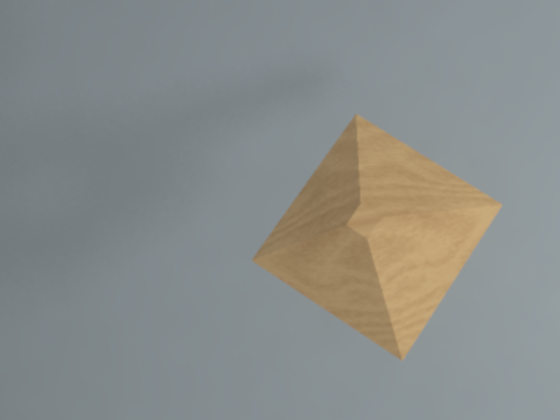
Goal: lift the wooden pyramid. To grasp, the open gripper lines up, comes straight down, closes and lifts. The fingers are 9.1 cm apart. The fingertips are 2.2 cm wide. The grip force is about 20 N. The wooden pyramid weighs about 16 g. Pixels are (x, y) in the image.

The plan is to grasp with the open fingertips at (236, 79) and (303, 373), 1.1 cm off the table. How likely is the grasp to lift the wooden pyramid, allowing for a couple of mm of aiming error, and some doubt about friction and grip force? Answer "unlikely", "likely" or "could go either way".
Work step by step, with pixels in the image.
Way in: clear.
The fingers overlap it by 0.3 cm from their tips.
They meet a corner or a slope.
That's too steep for friction to hold.
Answer: unlikely
